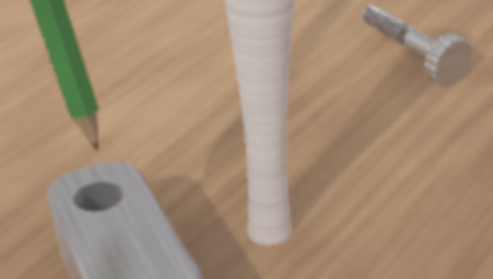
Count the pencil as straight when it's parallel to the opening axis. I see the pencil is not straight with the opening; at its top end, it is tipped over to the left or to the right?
It is tipped to the left.
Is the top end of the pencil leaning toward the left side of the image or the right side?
Left side
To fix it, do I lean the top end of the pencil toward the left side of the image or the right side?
Right side
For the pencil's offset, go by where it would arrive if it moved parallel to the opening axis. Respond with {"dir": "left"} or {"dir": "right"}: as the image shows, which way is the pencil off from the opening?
{"dir": "right"}
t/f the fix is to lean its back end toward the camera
true
